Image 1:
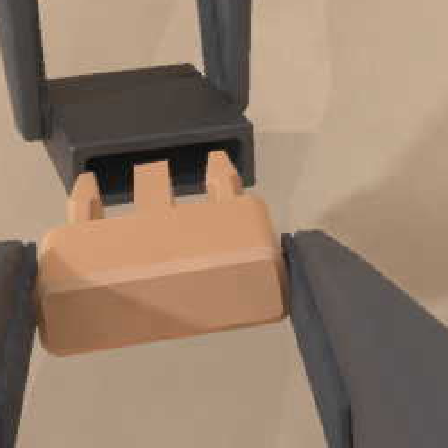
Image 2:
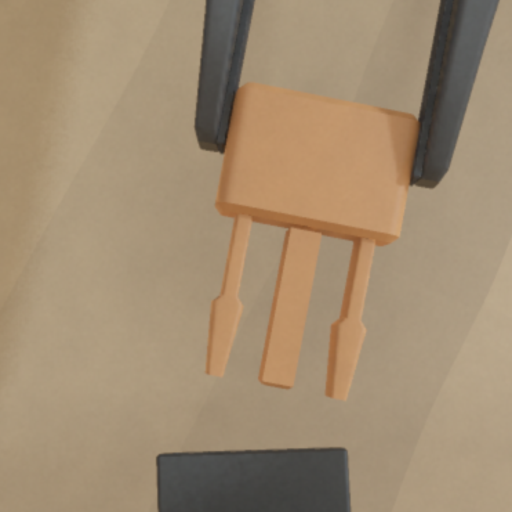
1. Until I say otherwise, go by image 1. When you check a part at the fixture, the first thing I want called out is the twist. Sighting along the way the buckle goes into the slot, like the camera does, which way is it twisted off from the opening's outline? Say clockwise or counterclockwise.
counterclockwise

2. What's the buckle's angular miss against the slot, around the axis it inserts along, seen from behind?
7 degrees counterclockwise

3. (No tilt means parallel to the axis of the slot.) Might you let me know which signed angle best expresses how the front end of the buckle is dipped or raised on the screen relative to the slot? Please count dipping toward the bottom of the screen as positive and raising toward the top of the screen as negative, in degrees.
+4°

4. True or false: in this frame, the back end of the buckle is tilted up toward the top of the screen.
True

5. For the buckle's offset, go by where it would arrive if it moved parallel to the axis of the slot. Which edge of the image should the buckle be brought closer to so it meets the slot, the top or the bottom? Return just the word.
bottom

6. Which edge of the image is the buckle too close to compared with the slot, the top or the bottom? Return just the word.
top

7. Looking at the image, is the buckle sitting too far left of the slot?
Yes

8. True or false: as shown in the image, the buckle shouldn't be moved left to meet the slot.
True

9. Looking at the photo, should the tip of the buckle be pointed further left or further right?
It should be pointed further left.

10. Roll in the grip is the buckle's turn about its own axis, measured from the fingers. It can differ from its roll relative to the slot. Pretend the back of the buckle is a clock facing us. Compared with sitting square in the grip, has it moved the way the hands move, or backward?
It has moved backward, 8°.

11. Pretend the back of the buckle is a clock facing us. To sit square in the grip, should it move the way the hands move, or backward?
It should move the way the hands move, 8°.
